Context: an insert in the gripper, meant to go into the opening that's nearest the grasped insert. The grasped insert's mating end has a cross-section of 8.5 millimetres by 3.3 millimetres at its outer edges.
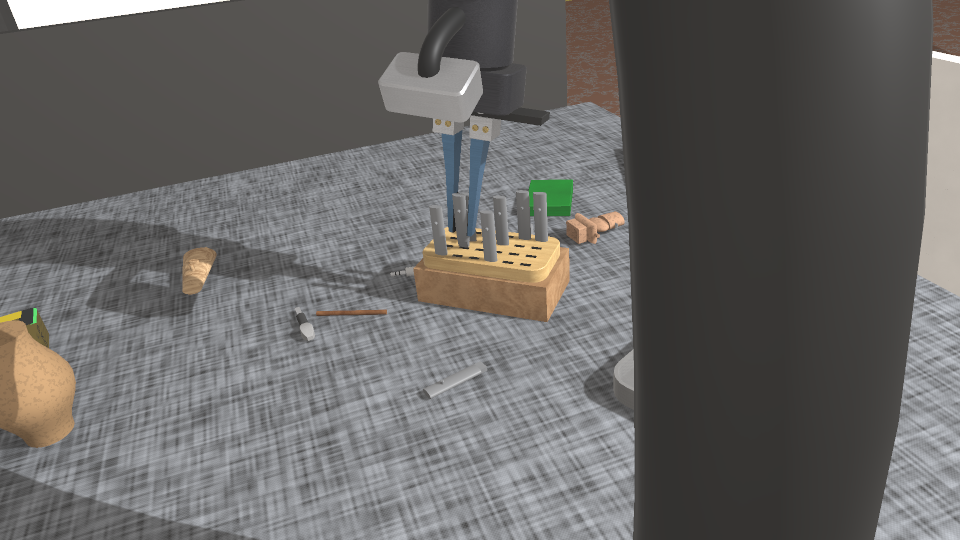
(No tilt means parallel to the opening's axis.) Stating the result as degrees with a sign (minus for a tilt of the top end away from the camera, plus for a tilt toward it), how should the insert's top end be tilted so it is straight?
-5°

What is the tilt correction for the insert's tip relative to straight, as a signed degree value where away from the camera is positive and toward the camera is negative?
-5°

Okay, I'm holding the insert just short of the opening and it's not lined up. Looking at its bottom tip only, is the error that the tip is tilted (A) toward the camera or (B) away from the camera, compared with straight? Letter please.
B
